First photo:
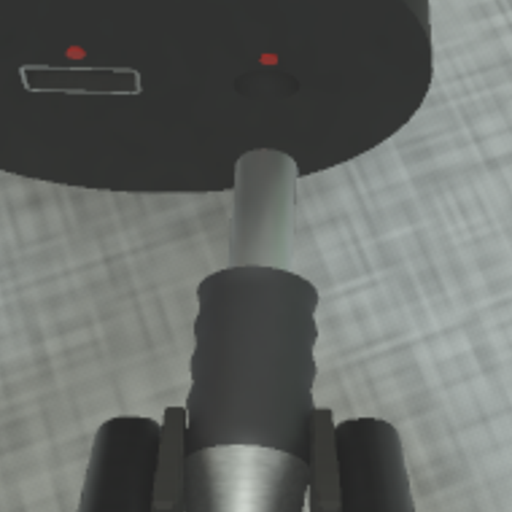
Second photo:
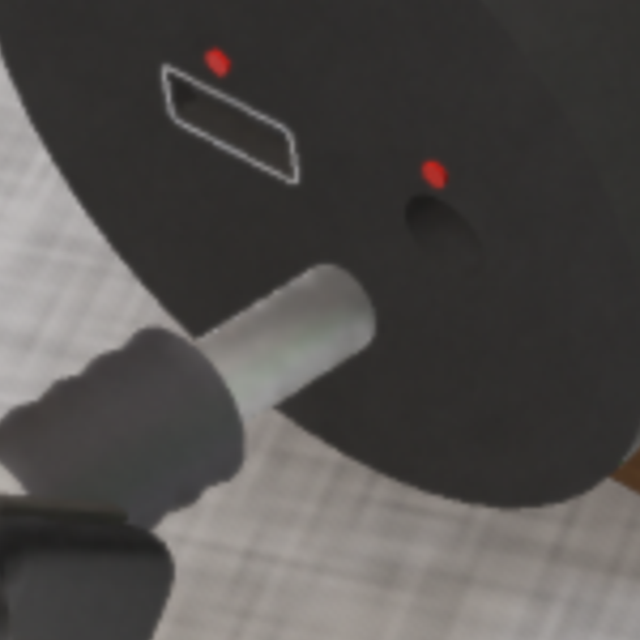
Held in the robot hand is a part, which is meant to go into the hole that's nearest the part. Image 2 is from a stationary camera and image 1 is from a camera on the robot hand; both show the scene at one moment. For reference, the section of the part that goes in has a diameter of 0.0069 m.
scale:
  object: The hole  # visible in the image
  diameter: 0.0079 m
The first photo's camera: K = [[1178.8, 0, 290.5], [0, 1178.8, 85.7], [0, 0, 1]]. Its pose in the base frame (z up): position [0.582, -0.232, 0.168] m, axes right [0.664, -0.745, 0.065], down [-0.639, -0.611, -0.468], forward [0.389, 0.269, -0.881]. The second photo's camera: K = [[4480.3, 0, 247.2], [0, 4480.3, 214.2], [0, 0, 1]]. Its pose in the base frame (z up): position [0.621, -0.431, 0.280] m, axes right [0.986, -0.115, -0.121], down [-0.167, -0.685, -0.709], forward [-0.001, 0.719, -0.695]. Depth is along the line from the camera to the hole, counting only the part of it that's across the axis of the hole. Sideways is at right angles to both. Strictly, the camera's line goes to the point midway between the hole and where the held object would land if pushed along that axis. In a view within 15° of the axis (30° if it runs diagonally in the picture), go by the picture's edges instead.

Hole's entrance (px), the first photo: (266, 85)
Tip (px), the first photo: (266, 165)
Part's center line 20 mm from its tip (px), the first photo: (255, 329)
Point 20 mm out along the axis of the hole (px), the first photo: (264, 245)
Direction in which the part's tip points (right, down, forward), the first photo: [0.04, -0.79, 0.61]
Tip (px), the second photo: (343, 304)
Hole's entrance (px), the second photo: (445, 237)
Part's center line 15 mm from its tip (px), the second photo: (196, 397)
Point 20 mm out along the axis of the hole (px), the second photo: (269, 397)
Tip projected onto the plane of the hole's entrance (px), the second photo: (442, 214)
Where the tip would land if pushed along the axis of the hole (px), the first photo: (267, 75)

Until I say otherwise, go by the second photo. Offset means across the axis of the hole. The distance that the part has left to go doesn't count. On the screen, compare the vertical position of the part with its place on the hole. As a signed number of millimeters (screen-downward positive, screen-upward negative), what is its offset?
-1.4 mm

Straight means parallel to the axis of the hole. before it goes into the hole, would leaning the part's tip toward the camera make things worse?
no

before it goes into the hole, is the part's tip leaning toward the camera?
no

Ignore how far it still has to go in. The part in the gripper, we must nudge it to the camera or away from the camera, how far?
Away from the camera, 2.0 mm.

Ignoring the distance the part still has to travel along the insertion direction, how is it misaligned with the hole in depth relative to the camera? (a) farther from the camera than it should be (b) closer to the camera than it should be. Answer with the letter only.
b

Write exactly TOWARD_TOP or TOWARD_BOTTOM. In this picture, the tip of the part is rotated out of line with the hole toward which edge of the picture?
TOWARD_BOTTOM
